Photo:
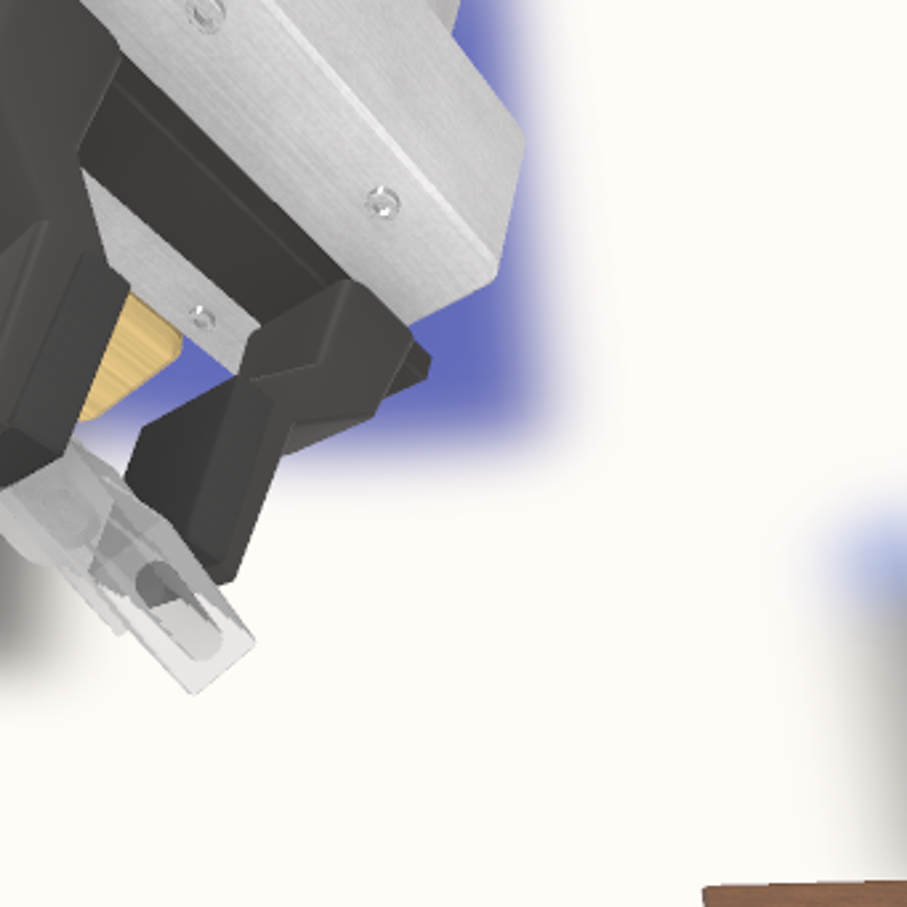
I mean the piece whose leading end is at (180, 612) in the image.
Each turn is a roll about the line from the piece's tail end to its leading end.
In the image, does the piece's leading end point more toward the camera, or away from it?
toward
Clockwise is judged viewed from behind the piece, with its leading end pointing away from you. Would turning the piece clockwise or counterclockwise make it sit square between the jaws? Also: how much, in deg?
clockwise, 19.4°
